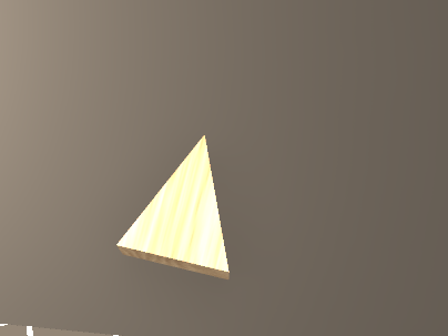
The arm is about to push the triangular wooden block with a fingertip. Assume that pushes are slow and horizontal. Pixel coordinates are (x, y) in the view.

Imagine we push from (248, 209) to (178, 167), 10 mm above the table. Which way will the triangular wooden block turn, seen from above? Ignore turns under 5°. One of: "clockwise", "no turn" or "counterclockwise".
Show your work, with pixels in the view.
In the view, it goes mostly left.
The center of mass is at (184, 221).
The push's line passes above the center of mass.
Pushing left, above the center of mass, turns it counterclockwise.
Answer: counterclockwise
